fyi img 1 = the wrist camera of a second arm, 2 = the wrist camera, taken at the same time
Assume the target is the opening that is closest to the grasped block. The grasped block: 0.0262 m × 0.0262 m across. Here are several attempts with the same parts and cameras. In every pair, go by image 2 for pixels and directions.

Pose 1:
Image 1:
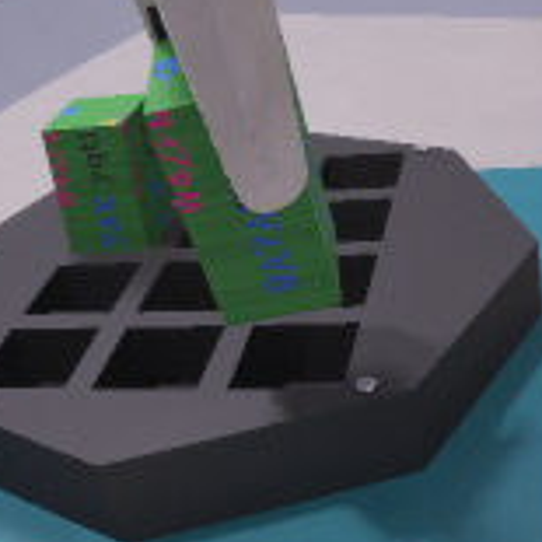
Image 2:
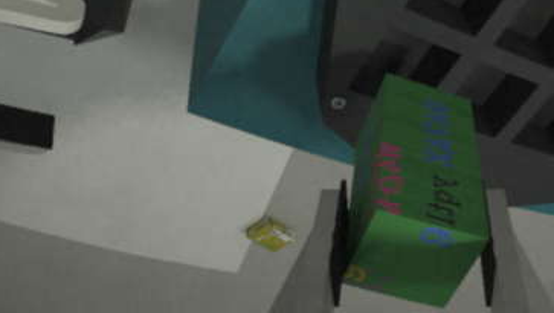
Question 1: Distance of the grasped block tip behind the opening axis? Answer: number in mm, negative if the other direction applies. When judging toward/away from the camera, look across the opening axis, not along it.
-1

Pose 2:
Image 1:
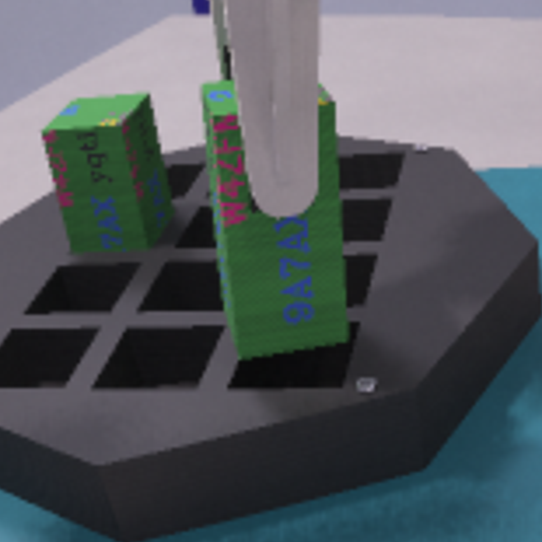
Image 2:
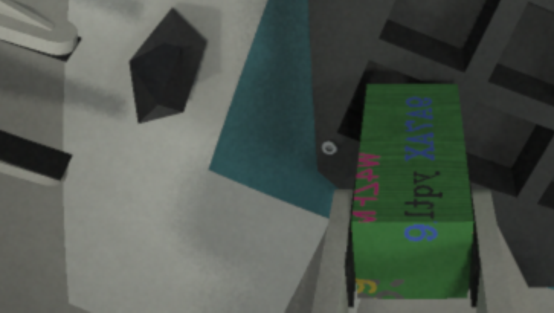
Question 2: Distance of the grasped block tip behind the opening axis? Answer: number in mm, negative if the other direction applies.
-1

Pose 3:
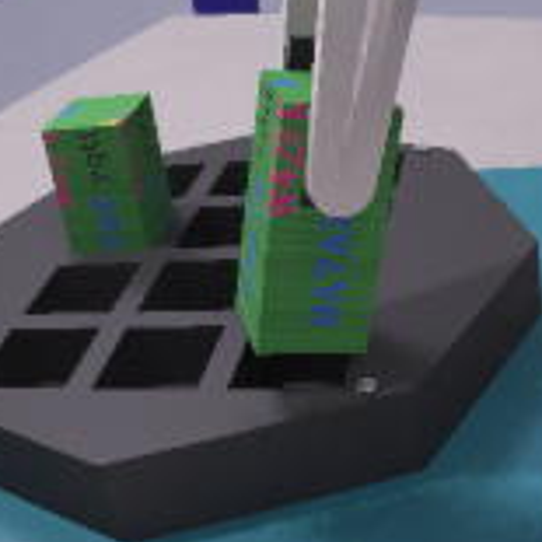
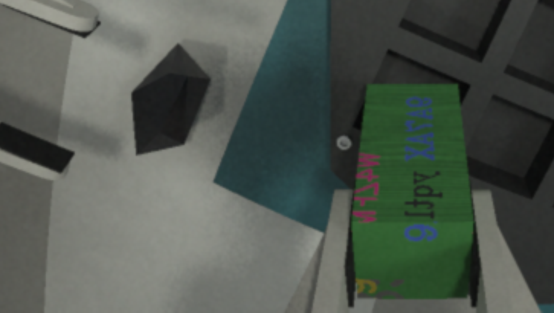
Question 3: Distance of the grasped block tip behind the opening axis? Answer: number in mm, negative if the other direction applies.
2

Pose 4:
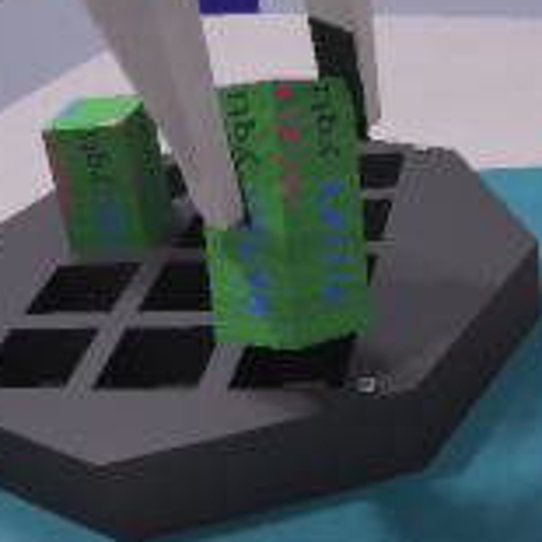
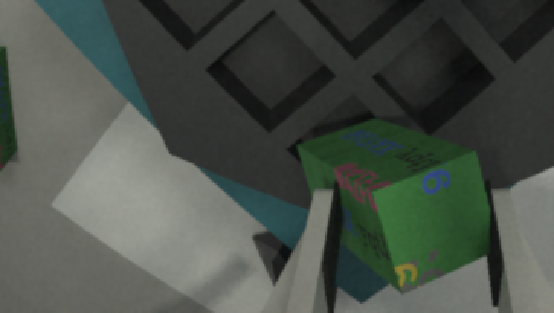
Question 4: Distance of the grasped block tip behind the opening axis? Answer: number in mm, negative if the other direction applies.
3

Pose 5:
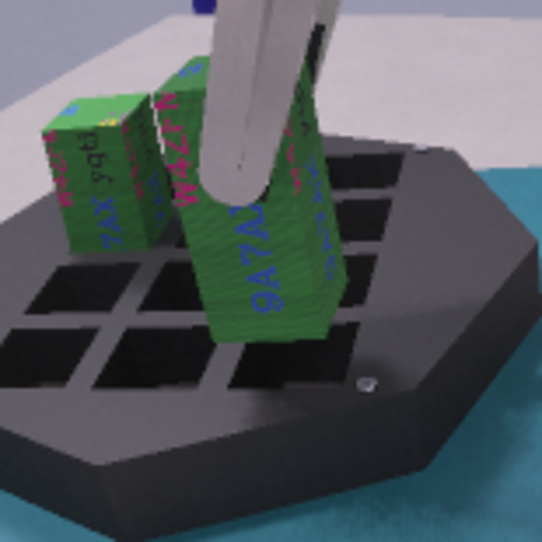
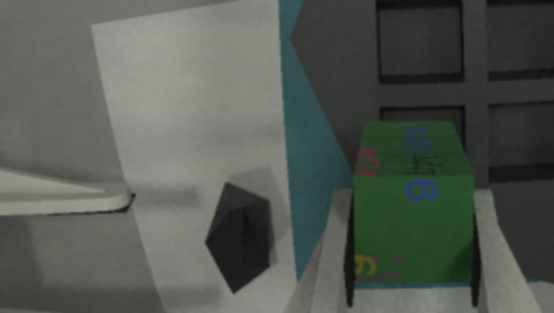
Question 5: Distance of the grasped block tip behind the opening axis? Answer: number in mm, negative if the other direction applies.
1

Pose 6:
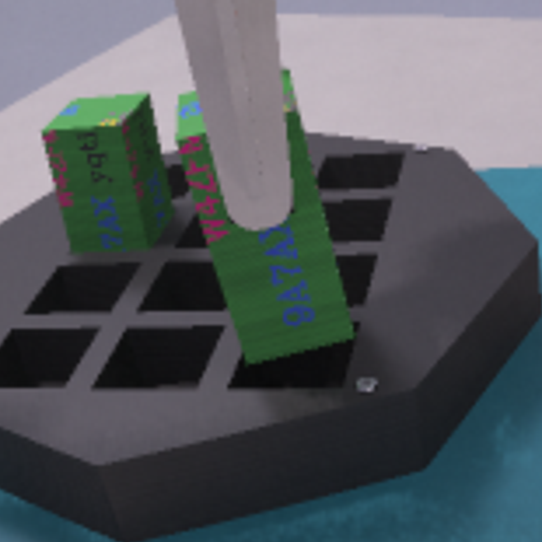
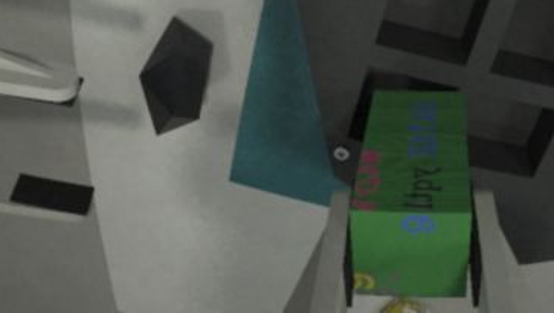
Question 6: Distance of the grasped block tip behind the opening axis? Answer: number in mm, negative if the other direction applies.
2
